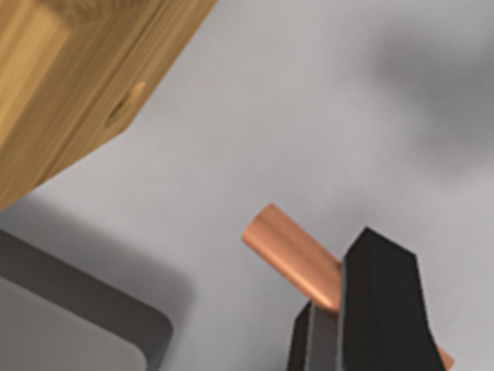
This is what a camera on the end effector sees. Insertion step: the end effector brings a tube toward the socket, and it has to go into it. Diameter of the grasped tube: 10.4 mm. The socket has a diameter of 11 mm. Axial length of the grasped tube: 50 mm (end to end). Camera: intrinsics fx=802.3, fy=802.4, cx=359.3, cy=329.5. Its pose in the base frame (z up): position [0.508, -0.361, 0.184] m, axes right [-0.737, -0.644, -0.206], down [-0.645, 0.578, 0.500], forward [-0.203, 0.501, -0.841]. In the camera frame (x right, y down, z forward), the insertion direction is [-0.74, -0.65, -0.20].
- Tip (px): (257, 222)
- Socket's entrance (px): (124, 105)
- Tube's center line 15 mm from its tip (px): (311, 269)
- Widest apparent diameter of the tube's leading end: 49 px
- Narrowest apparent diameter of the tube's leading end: 10 px
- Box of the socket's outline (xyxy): [107, 86, 141, 124]
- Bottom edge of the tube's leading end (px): (241, 240)
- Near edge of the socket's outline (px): (120, 102)
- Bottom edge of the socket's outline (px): (108, 124)
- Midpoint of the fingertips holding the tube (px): (353, 288)
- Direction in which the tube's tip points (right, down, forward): [-0.76, -0.65, 0.03]
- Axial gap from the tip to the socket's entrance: 38 mm
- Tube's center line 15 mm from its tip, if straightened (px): (311, 269)
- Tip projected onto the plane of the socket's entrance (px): (112, 93)

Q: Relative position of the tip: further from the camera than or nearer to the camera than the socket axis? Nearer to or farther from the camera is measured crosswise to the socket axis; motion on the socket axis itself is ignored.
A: Nearer

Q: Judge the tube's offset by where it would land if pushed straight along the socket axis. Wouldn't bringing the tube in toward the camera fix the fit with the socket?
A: No

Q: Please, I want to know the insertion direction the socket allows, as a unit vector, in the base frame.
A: [1.00, 0.00, 0.00]

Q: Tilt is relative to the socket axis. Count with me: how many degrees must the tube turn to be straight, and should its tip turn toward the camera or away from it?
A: 13 degrees, toward the camera.

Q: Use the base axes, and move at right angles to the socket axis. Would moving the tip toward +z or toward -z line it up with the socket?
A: -z

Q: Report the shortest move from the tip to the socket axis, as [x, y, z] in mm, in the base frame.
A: [0.0, 8.7, -15.0]

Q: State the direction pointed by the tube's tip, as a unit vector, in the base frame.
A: [0.97, 0.12, -0.19]
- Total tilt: 13°
